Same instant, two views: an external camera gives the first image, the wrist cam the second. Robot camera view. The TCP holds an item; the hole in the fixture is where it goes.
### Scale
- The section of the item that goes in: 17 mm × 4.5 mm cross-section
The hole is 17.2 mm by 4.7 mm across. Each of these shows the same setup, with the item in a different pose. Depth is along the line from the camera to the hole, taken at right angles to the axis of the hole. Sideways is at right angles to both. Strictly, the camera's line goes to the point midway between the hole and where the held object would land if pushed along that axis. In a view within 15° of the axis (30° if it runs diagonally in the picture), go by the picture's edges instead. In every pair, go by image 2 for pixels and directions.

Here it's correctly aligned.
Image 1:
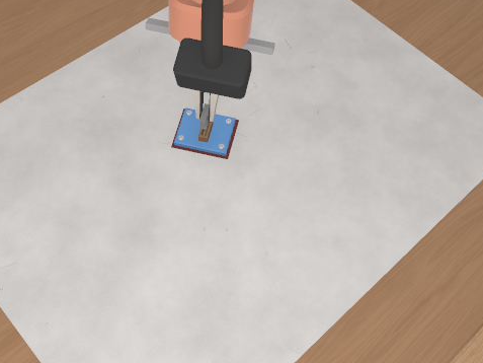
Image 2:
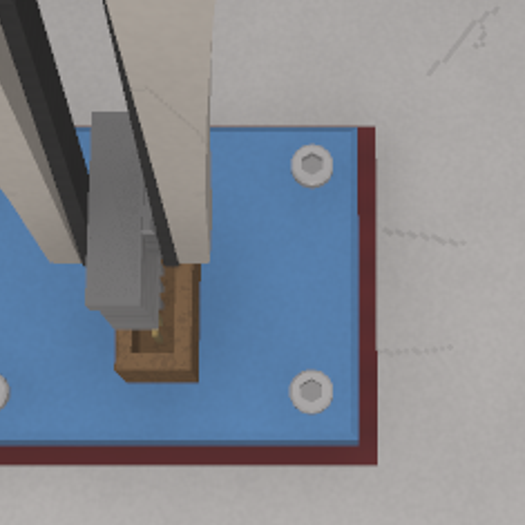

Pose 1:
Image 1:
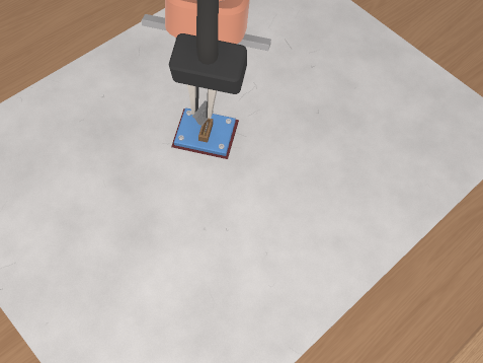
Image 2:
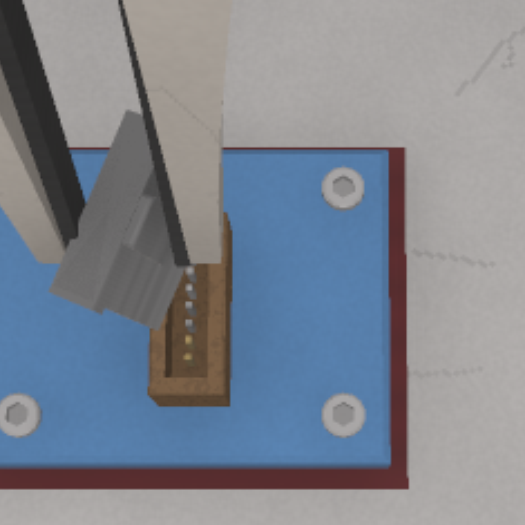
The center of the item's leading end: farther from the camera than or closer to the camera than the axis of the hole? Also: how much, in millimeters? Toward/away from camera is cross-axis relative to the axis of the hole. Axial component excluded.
Farther, 3 mm
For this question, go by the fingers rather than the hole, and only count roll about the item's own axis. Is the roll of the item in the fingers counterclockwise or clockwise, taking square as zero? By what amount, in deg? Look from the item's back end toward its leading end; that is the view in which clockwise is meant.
Clockwise, 24.1°
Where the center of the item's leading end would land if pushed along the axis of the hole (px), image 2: (187, 277)
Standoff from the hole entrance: 12 mm

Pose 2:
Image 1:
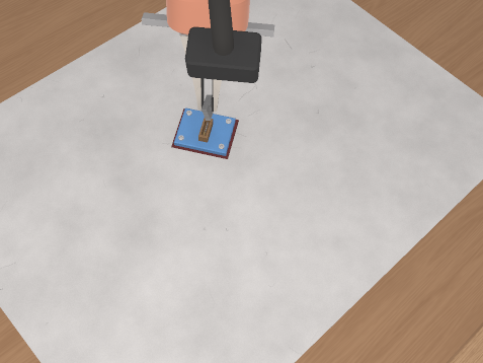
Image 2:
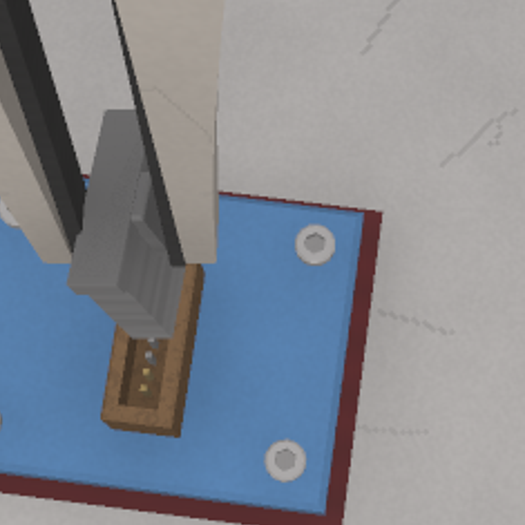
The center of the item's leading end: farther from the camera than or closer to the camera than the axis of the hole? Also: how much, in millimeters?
Farther, 1 mm
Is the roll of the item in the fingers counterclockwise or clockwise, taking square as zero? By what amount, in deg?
Clockwise, 7.5°
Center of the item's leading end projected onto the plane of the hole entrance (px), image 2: (188, 308)
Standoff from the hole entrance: 19 mm

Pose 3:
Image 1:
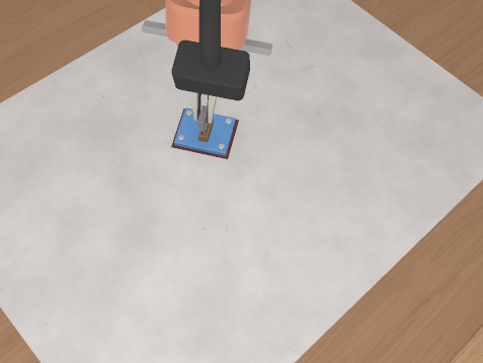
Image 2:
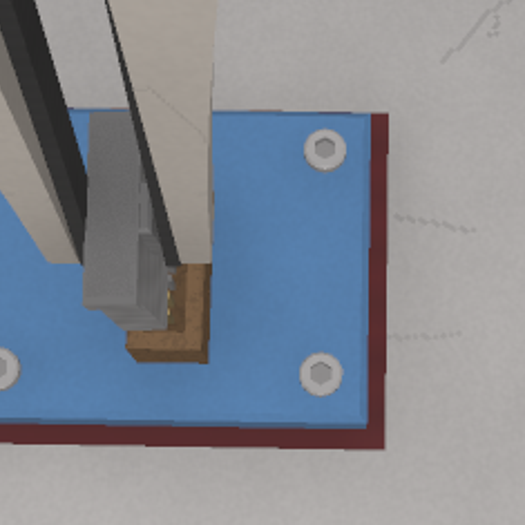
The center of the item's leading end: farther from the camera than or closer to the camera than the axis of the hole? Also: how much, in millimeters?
Closer, 2 mm
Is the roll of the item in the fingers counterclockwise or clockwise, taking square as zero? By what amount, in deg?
0.0°
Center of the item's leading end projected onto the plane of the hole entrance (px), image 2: (163, 278)
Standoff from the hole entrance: 11 mm

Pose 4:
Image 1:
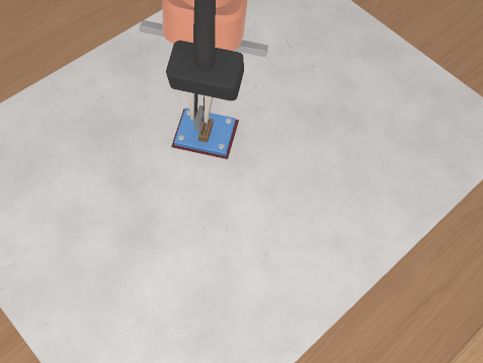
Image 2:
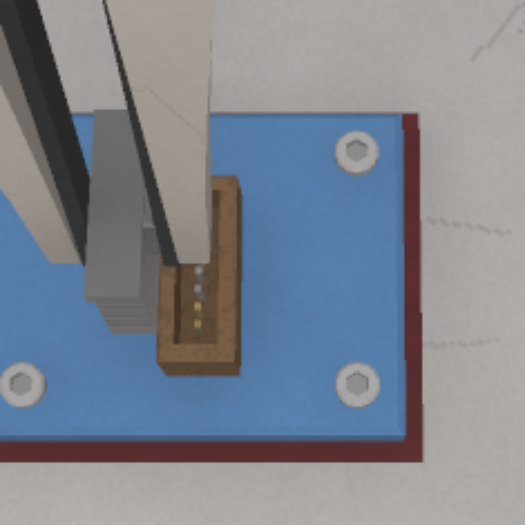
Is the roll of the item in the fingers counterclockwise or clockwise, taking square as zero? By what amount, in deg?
0.0°
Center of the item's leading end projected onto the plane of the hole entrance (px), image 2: (147, 272)
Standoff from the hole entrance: 6 mm
